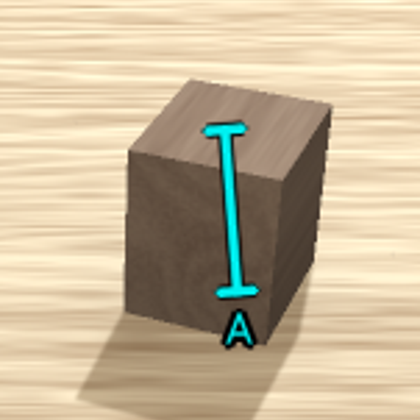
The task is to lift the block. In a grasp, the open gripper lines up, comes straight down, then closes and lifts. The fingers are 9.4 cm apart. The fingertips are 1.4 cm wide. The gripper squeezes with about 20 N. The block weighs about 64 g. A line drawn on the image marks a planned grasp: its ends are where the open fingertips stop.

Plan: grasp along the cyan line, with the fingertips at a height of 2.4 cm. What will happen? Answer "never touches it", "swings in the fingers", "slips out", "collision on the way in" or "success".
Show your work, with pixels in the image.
Open fingertips: (237, 291) and (224, 129)
Way in: clear.
The fingers overlap it by 2.8 cm from their tips.
Width at the pads: 5.4 cm
Once gripped, the pads press on it about 15° from head-on.
Weight: about 64 g
Center of mass: (226, 209), 0.1 cm horizontally from the middle of where it's gripped
The pads can hold that.
Answer: success
